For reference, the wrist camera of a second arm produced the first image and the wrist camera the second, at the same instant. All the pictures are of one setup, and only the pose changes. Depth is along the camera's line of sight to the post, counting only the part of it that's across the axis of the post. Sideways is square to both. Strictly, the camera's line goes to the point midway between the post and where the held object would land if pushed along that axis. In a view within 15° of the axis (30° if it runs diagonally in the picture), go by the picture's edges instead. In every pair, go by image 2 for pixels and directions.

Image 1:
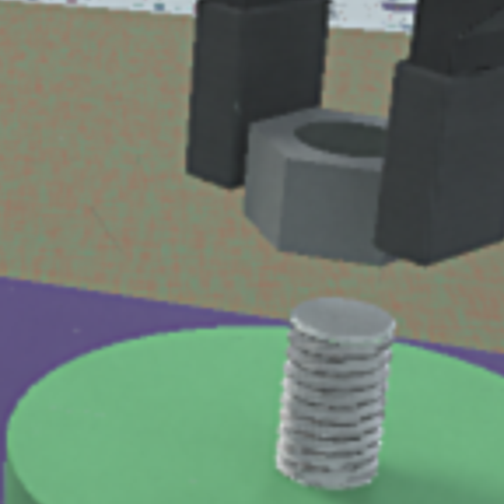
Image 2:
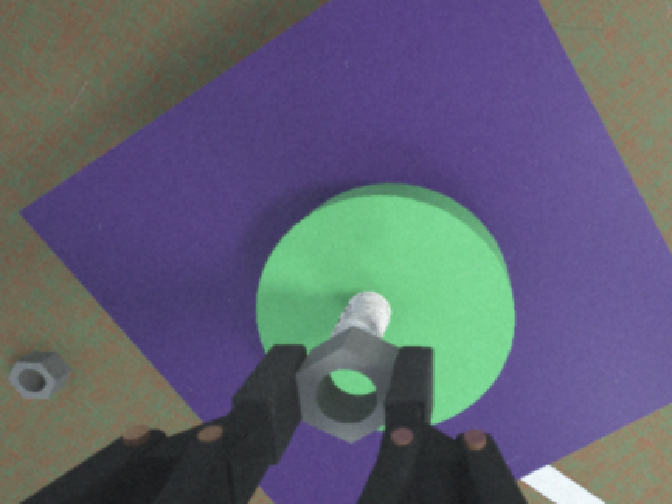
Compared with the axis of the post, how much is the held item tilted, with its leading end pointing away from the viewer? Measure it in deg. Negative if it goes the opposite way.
0
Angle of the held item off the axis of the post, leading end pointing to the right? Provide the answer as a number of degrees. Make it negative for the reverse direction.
0

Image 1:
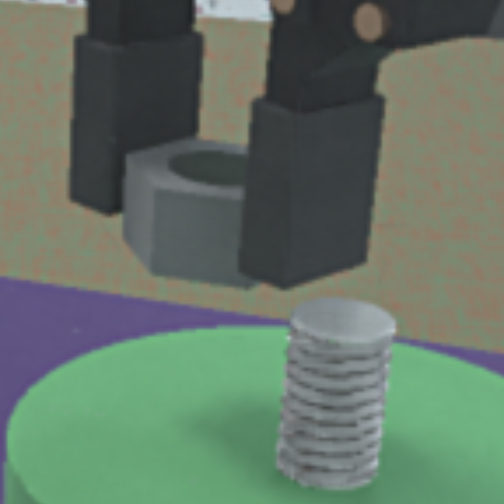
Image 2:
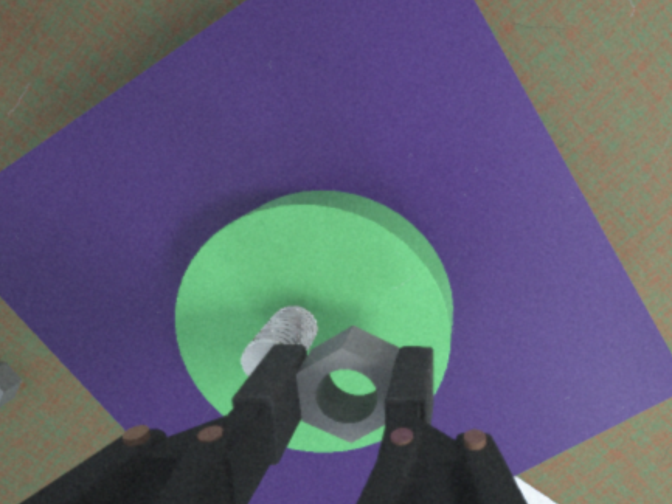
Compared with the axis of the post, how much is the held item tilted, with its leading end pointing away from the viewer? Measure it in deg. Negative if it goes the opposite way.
0
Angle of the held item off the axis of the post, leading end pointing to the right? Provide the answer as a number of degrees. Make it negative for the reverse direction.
0

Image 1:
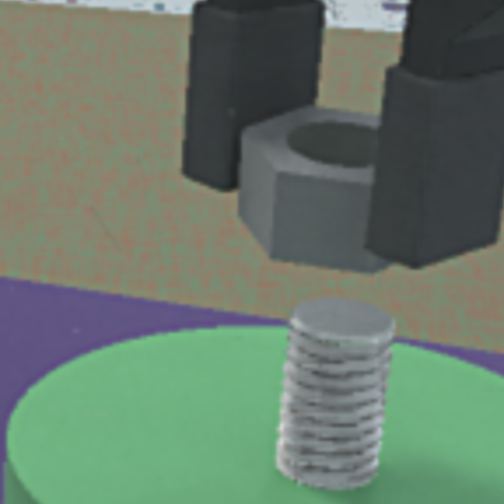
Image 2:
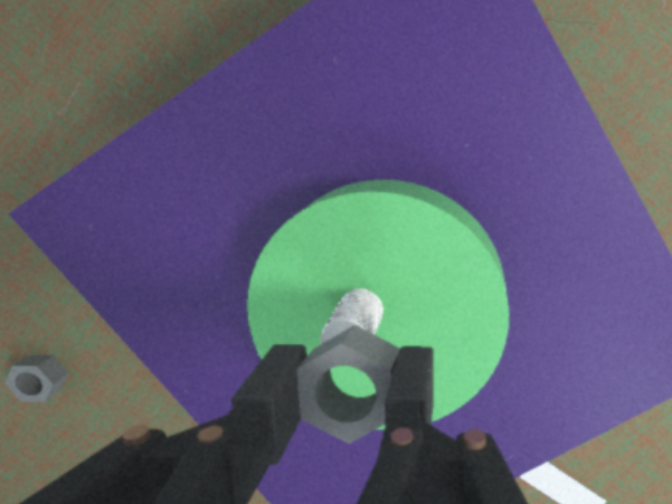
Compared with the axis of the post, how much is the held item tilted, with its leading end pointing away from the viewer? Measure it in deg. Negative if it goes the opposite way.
3
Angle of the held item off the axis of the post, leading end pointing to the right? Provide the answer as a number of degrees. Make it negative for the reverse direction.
4

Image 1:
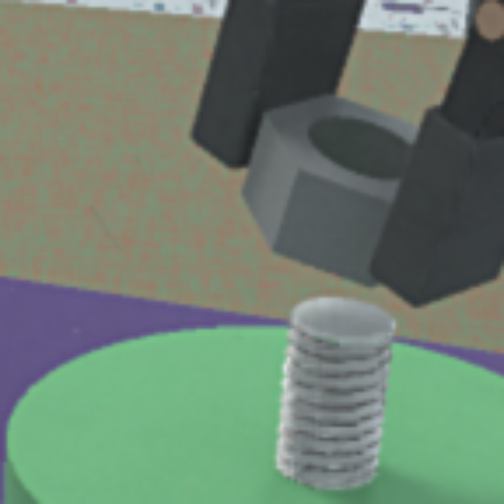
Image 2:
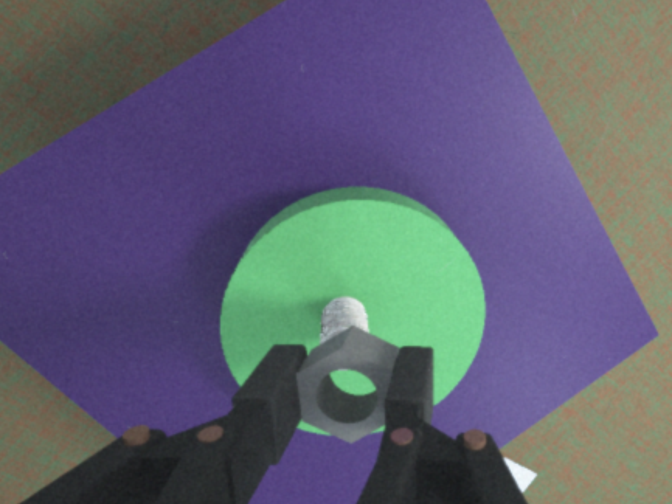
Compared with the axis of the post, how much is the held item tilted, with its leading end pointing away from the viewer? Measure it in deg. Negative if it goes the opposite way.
0
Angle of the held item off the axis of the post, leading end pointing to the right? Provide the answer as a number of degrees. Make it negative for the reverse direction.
15

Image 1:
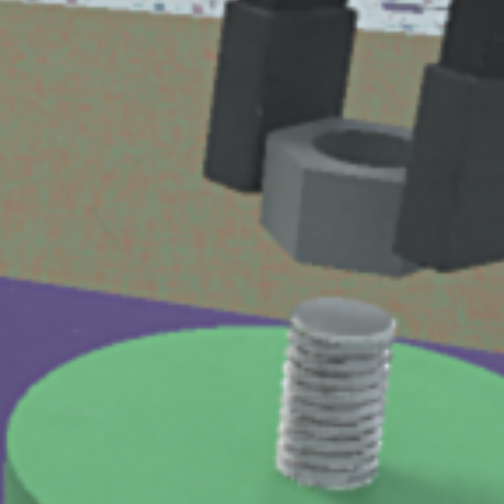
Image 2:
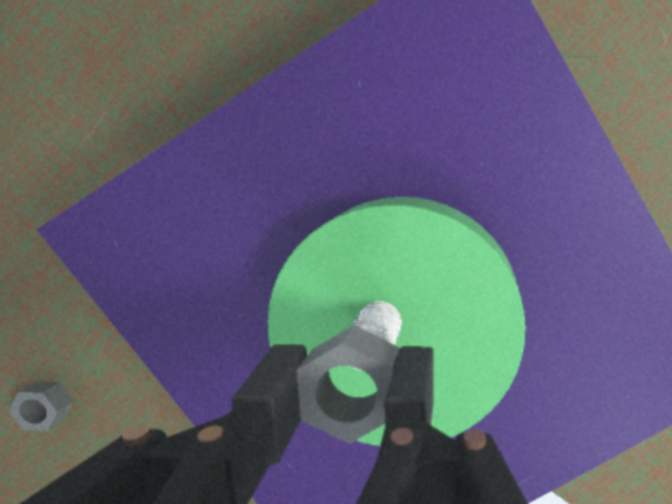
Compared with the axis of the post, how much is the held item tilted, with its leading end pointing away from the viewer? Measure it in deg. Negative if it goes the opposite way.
0
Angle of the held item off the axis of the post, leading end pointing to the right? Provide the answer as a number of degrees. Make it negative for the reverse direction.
0

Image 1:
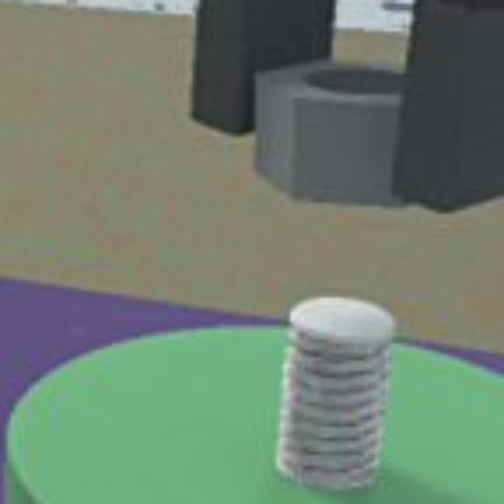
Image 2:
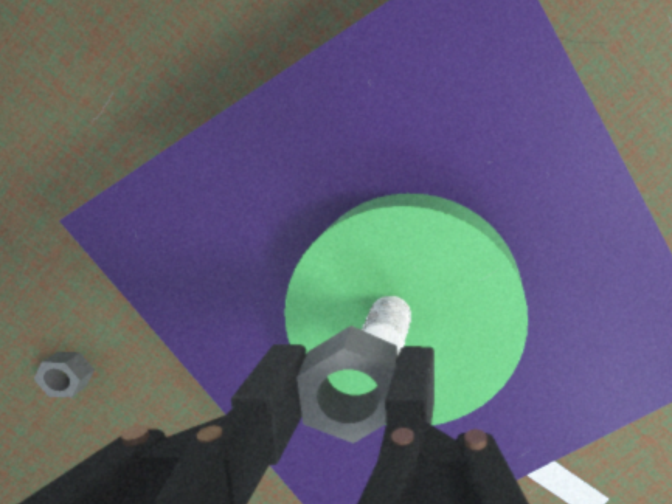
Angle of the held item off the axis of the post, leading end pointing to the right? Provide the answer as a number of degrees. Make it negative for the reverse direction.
-5
